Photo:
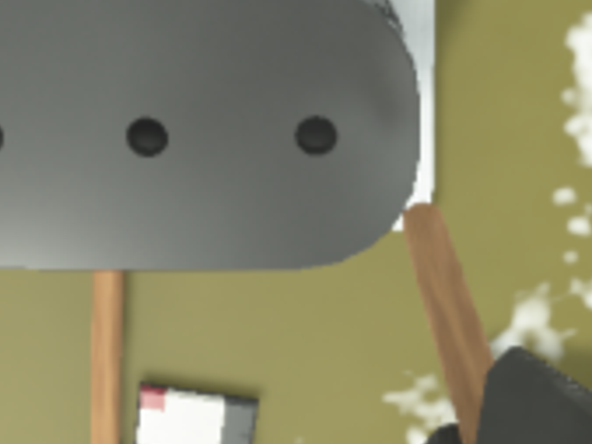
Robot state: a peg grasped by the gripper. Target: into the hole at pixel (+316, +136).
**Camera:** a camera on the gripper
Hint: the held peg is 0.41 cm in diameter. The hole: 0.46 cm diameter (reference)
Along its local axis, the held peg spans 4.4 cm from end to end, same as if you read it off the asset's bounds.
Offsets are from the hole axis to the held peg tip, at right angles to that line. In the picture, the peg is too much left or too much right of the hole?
Too much right
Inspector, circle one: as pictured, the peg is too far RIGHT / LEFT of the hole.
Right
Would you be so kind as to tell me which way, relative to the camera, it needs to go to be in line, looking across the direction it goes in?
Toward the camera
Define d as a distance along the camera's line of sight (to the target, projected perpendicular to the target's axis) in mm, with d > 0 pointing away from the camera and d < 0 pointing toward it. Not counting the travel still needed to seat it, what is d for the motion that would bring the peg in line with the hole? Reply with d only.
-4.6
